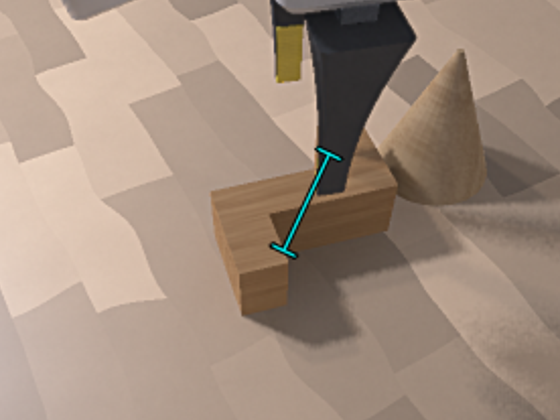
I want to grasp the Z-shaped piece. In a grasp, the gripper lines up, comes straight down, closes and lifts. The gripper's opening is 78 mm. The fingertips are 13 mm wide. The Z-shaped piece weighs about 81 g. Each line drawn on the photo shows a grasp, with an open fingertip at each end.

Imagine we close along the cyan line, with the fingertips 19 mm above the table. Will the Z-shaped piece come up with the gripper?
No.
